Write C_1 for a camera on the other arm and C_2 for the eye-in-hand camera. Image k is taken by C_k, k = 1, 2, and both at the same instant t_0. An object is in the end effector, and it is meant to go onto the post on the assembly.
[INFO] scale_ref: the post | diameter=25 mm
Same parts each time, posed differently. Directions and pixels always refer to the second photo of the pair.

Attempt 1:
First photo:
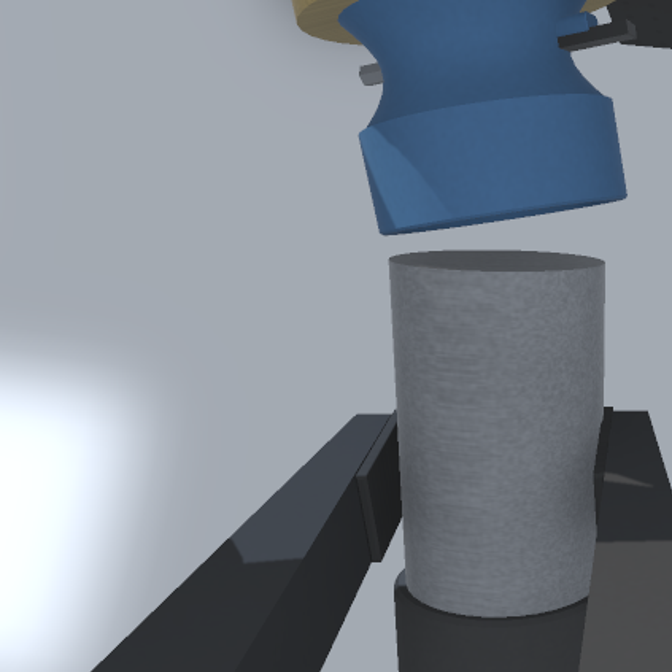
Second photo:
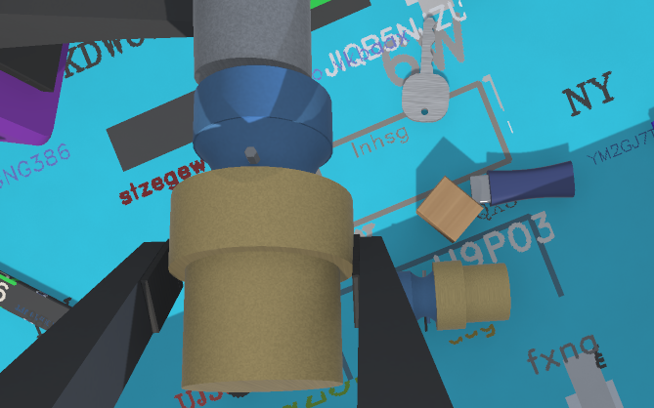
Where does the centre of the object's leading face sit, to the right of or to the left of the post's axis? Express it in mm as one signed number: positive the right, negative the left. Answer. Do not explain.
2.1
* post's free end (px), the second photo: (254, 81)

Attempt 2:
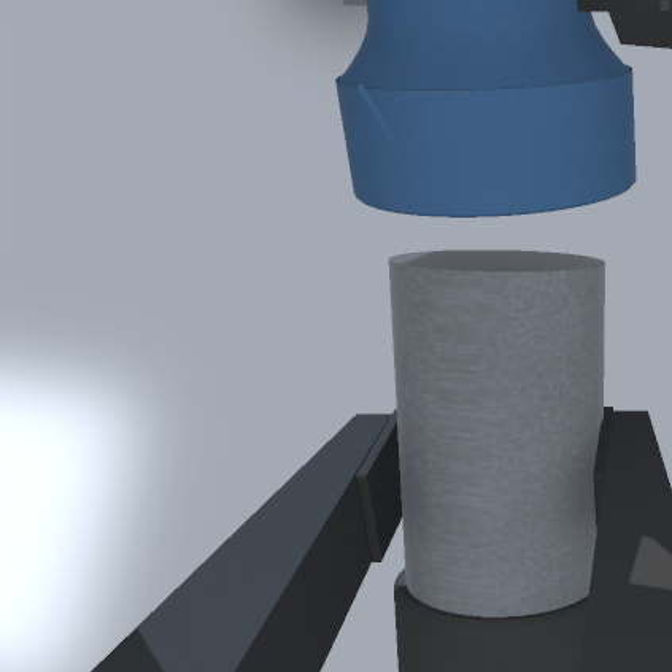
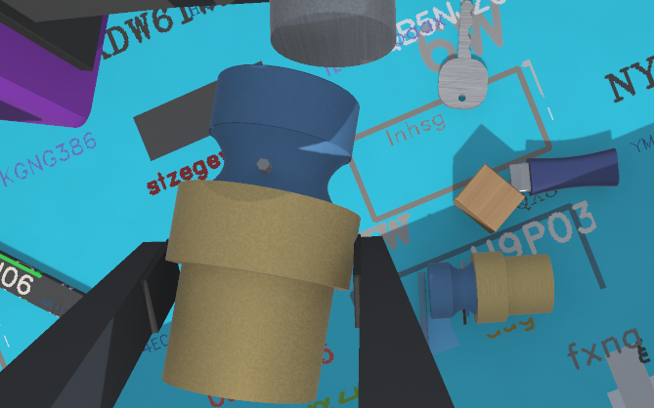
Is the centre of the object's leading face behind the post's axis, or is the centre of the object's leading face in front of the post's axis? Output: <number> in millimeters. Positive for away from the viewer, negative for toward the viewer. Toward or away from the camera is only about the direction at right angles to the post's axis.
5.1
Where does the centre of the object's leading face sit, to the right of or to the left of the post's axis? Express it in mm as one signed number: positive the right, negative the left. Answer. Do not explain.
-9.1
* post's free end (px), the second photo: (333, 42)

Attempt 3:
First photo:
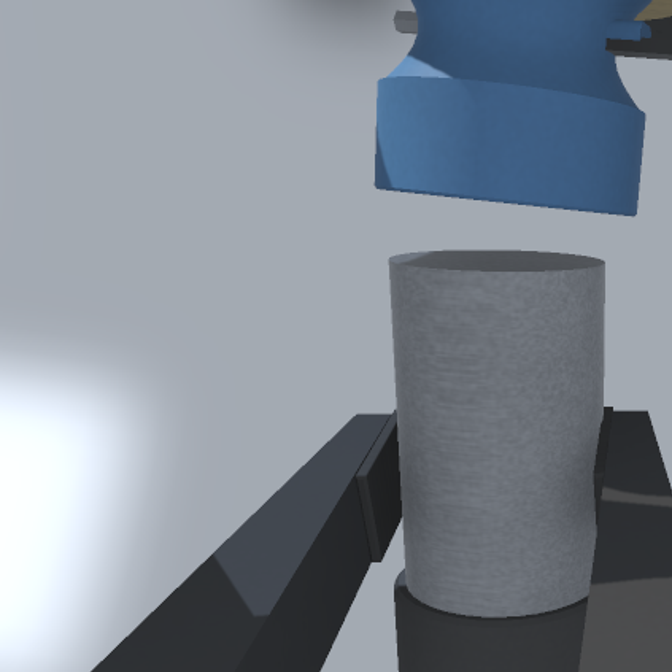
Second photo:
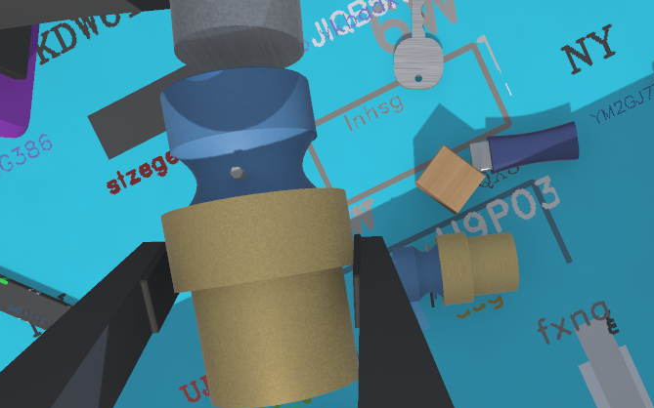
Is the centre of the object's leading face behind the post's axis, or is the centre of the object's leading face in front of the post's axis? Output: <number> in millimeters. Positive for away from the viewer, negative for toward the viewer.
2.5
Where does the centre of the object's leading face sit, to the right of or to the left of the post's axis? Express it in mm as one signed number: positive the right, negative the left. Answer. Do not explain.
-1.6
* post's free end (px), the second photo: (240, 52)

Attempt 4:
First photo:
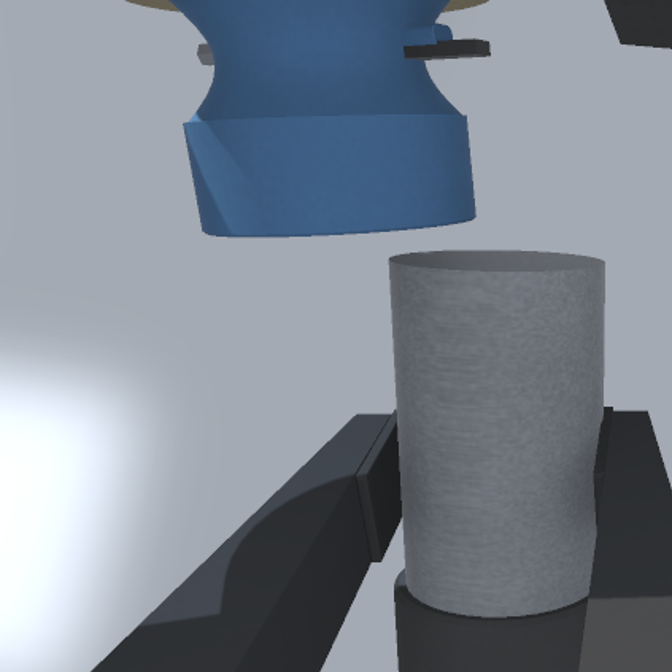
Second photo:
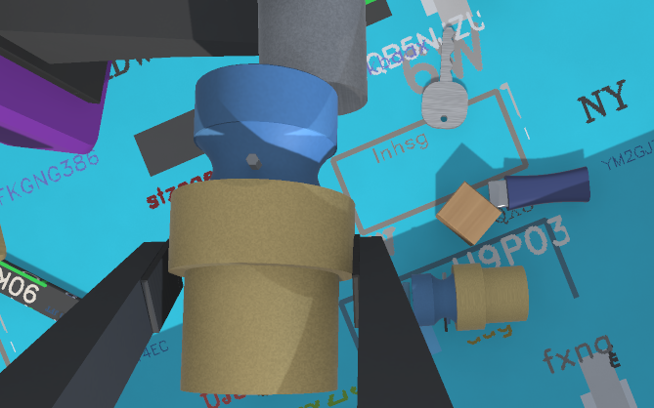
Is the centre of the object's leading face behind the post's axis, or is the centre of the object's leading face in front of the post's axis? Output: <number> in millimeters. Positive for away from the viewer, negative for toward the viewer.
-13.8
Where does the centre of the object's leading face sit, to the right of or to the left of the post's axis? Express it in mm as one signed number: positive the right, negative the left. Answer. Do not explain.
-10.1
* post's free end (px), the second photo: (314, 100)

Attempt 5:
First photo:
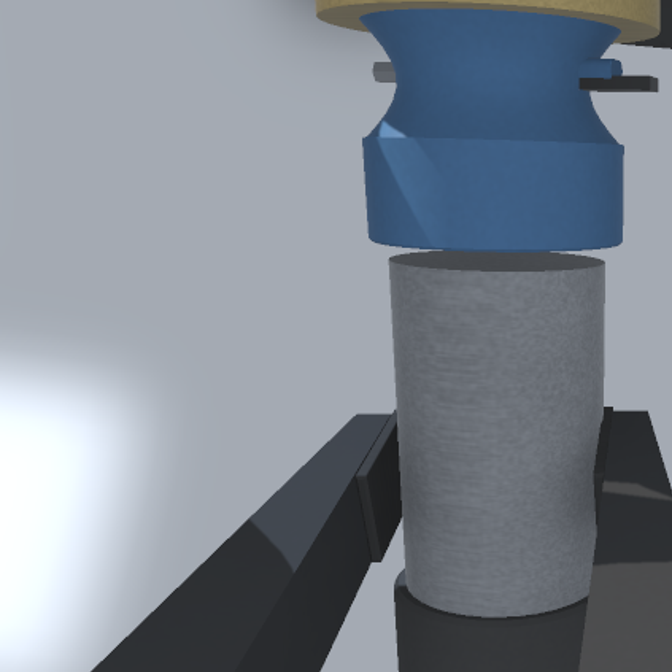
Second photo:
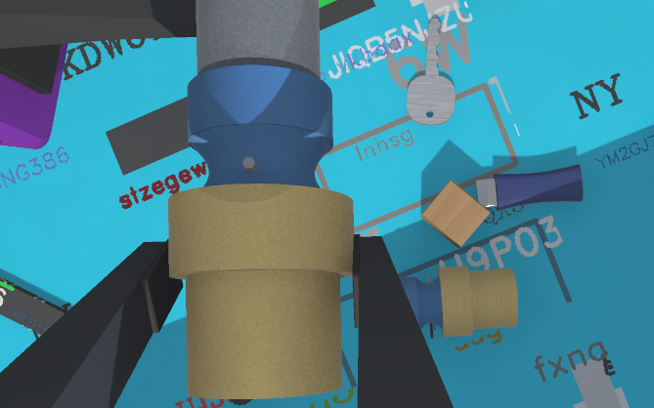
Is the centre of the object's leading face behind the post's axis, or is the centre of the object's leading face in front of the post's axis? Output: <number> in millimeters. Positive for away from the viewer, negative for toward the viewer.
-0.1
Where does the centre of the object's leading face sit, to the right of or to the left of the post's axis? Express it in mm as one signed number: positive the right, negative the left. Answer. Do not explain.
0.2
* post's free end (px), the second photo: (259, 82)

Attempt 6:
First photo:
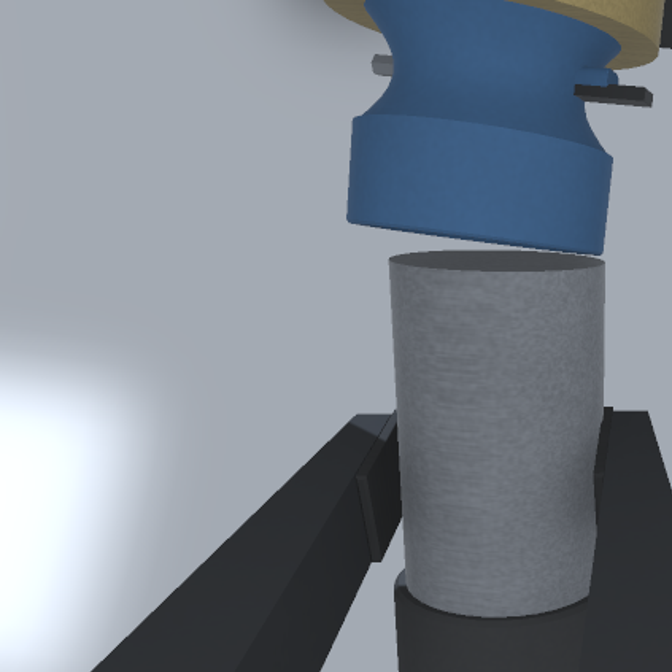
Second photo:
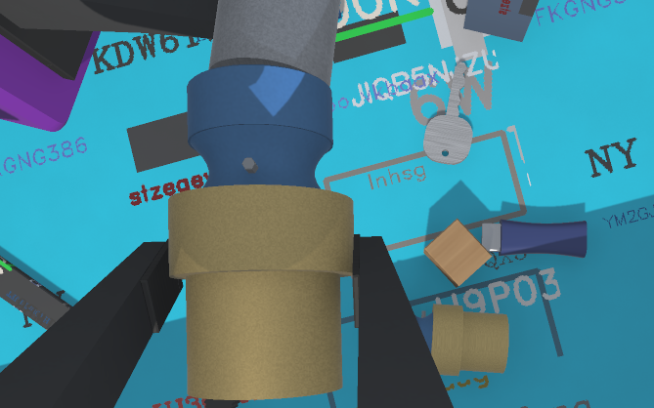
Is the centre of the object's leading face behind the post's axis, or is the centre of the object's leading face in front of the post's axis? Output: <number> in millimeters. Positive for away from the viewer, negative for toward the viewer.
-1.8
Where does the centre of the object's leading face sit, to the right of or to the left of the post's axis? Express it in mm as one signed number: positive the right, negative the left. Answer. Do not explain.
-1.6
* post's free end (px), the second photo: (269, 86)
